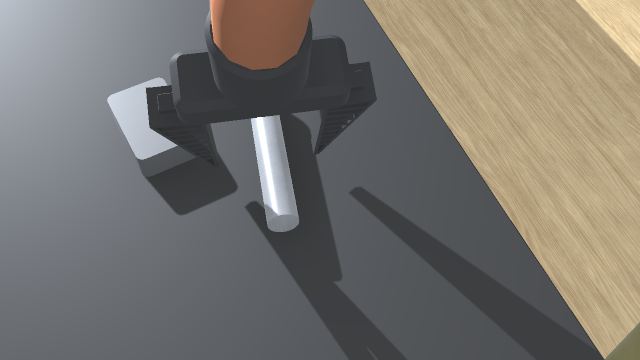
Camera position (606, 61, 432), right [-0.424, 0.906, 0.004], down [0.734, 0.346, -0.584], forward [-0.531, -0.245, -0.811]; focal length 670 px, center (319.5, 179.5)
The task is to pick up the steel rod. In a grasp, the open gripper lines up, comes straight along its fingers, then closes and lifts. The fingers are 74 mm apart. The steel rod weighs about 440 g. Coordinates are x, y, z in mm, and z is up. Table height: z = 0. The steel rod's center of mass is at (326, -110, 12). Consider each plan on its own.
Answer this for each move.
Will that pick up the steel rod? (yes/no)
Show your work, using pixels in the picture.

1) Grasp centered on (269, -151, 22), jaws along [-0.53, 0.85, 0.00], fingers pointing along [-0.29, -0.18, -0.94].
Open fingertips: (215, 87) and (303, 79)
Their height above the table: 22 mm
Way in: clear.
The fingers overlap it by 4 mm from their tips.
They meet a corner or a slope.
That's too steep for friction to hold.
Answer: no

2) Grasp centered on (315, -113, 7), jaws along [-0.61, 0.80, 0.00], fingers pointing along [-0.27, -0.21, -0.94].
Open fingertips: (229, 155) and (319, 140)
Their height above the table: 7 mm
Way in: clear.
The fingers overlap it by 20 mm from their tips.
Width at the pads: 24 mm
Once gripped, the pads press on it head-on.
Weight: about 440 g
Center of mass: (271, 155)
The pads can hold that.
Answer: yes

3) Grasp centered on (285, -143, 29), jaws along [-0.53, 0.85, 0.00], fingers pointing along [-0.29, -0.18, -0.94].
Open fingertips: (213, 97) and (303, 89)
Their height above the table: 29 mm
Way in: clear.
Between the pads: nothing. They close 3 mm short of it.
Answer: no

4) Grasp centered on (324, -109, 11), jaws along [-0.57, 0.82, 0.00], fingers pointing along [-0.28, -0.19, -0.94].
Open fingertips: (227, 160) and (320, 148)
Their height above the table: 11 mm
Way in: clear.
The fingers overlap it by 16 mm from their tips.
Width at the pads: 23 mm
Once gripped, the pads press on it head-on.
Weight: about 440 g
Center of mass: (271, 155)
The pads can hold that.
Answer: yes

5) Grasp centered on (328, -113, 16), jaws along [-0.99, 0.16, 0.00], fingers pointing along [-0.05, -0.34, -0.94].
Open fingertips: (238, 184) and (294, 123)
Their height above the table: 16 mm
Way in: clear.
The fingers overlap it by 10 mm from their tips.
They meet a corner or a slope.
That's too steep for friction to hold.
Answer: no
